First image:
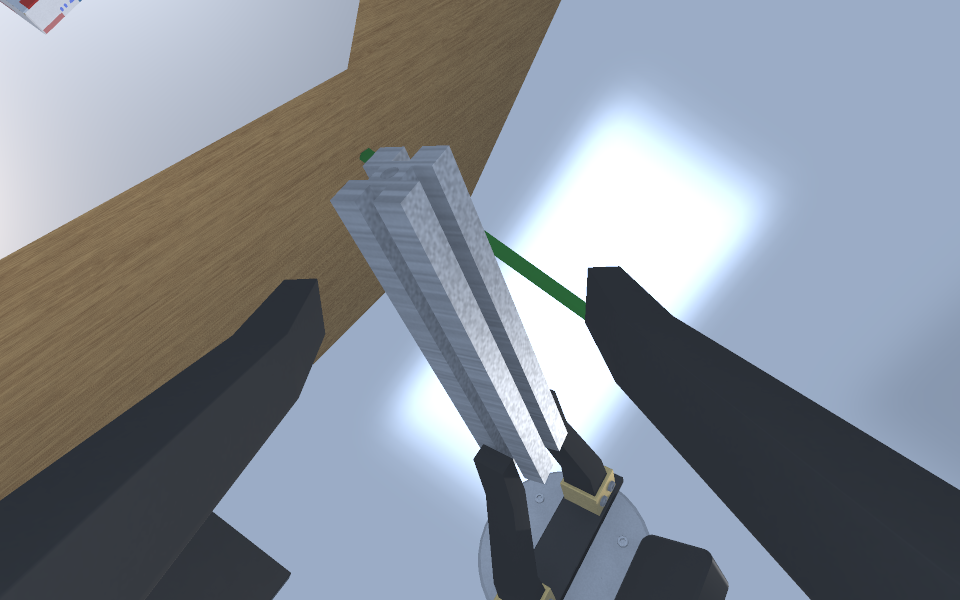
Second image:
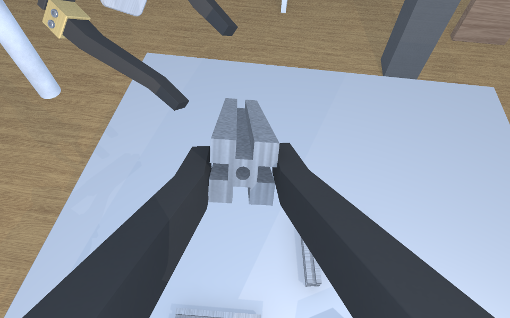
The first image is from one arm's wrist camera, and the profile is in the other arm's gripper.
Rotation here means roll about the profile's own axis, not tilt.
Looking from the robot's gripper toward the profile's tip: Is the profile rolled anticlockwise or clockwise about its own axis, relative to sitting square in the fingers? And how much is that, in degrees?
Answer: 7° clockwise
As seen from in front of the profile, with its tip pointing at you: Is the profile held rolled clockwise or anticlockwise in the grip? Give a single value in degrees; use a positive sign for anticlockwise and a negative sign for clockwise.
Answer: 7
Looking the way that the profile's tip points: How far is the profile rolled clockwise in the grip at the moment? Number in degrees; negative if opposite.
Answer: 7
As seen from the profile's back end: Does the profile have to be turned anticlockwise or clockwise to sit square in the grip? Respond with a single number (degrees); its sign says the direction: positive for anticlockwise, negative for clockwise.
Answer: 7
